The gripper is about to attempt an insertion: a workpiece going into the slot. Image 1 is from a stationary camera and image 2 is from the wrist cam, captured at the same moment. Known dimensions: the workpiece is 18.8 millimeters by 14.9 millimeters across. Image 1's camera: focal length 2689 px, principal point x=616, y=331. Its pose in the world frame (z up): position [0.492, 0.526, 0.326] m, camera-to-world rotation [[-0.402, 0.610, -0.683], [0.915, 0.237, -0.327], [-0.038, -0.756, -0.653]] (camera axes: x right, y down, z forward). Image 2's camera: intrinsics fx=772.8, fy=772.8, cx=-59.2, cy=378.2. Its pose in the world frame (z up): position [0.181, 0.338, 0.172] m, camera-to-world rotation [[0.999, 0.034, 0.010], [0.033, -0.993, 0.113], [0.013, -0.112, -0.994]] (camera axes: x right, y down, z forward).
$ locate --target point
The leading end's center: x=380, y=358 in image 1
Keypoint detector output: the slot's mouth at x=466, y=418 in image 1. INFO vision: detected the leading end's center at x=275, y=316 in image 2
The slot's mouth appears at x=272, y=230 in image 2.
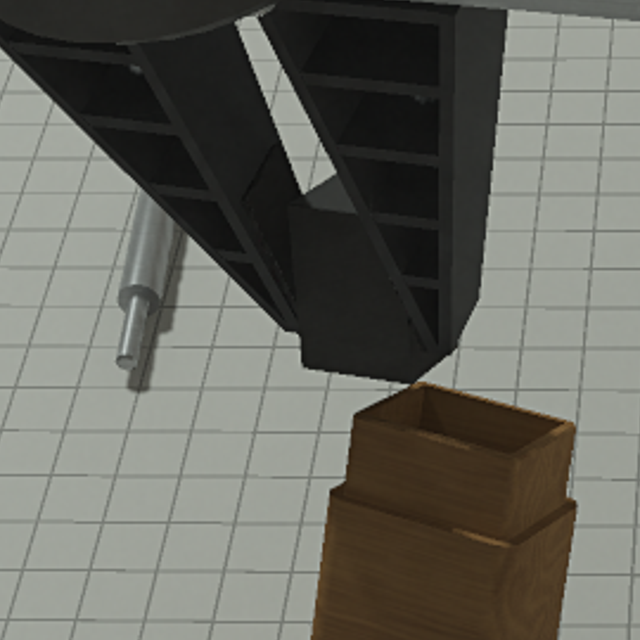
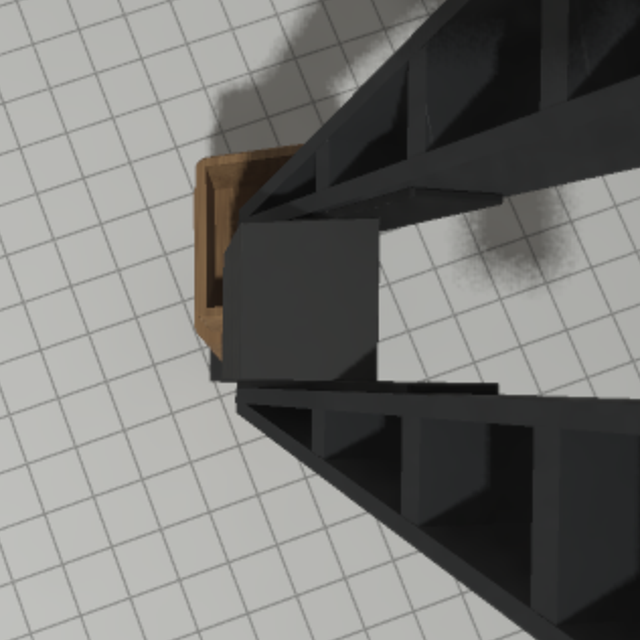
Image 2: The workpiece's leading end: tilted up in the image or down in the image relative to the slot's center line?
up
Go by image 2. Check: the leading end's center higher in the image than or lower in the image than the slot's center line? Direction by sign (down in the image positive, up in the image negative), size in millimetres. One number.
+15.0
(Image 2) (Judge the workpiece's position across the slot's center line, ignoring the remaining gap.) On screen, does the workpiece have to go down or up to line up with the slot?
Up
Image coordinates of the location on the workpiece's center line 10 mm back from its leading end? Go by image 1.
x=376, y=296
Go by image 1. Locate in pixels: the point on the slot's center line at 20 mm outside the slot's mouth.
x=484, y=290
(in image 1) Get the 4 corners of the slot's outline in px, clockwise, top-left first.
x=365, y=413, x=424, y=384, x=565, y=422, x=511, y=454
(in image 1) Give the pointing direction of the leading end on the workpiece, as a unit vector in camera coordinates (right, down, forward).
[0.04, 0.92, 0.39]
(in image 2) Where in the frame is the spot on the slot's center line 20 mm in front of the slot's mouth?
x=263, y=187
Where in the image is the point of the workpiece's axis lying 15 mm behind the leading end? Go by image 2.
x=292, y=307
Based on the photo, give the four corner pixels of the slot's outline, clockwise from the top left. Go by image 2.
x=205, y=166, x=341, y=148, x=345, y=299, x=206, y=307
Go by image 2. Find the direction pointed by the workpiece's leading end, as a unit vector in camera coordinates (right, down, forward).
[0.27, -0.01, 0.96]
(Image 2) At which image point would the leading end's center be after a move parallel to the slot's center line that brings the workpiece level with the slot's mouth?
x=277, y=323
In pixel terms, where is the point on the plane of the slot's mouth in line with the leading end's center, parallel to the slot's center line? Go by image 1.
x=376, y=394
